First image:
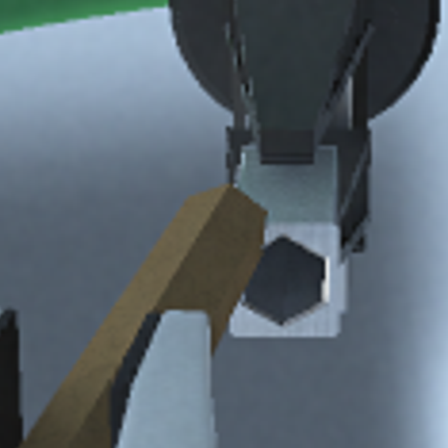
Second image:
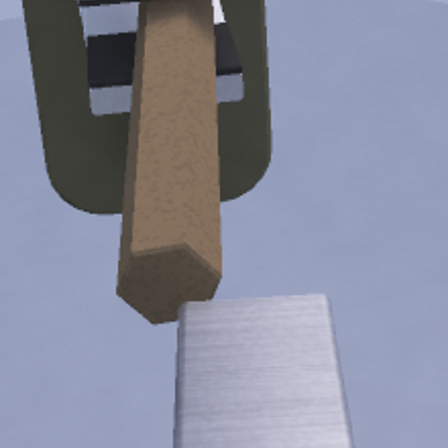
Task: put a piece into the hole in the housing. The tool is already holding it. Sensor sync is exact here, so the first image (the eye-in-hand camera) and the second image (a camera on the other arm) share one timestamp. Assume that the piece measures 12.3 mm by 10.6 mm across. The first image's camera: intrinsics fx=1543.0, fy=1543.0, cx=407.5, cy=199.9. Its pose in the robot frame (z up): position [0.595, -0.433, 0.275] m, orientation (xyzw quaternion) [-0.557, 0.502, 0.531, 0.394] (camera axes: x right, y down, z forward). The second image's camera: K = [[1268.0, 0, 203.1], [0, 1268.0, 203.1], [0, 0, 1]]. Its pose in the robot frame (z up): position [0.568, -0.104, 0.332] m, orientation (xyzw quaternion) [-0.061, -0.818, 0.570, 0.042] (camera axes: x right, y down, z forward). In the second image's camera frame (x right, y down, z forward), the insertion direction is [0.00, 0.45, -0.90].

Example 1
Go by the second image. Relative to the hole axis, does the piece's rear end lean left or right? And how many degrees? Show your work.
Tip at [168, 287]
50 mm back along its center line: [173, 75]
If it were straight, that would be at [178, 116]
The difference has a component of 3.5 px left
At about 6.84 px/mm, that's 3.5 / 6.84 = 0.5 mm
Its rear end leans asin(0.5 / 50) = 1° that way, so its tip points right
=> 1° left
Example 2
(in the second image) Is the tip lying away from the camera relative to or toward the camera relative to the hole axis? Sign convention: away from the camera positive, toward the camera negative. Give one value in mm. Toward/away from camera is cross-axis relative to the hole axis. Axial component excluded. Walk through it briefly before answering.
The second image: tip at [168, 287], hole at [257, 355]
The first image: tip at [225, 224], hole at [283, 281]
Let g be the gap along the axis, d the offset away from the second image's camera, and s the offset to the right in the second image
s ≈ -9.9 mm
In the second image it looks 8.1 mm out along the axis: 0.55 g - 0.83 d - 0.05 s = 8.1
In the first image it looks -8.2 mm across the axis (right is positive): 0.99 d + 0.14 s = -8.2
Solving: g = 3.4 mm, d = -6.9 mm
=> -6.9
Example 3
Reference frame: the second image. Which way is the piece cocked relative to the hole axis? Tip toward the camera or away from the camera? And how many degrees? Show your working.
Tip at [168, 287]
50 mm back along its center line: [173, 75]
If it were straight, that would be at [178, 116]
The difference has a component of 41.9 px toward the camera
At about 6.38 px/mm, that's 41.9 / 6.38 = 6.6 mm
Its rear end leans asin(6.6 / 50) = 8° that way, so its tip points away from the camera
=> 8° away
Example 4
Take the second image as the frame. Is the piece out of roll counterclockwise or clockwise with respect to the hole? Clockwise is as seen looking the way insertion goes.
clockwise
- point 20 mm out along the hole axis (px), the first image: [278, 344]
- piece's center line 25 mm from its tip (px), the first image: [182, 299]
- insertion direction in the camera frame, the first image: [-0.04, -0.34, 0.94]
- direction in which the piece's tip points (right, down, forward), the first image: [0.09, -0.33, 0.94]
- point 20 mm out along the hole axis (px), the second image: [251, 267]
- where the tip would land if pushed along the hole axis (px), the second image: [168, 302]
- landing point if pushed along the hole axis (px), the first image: [227, 215]
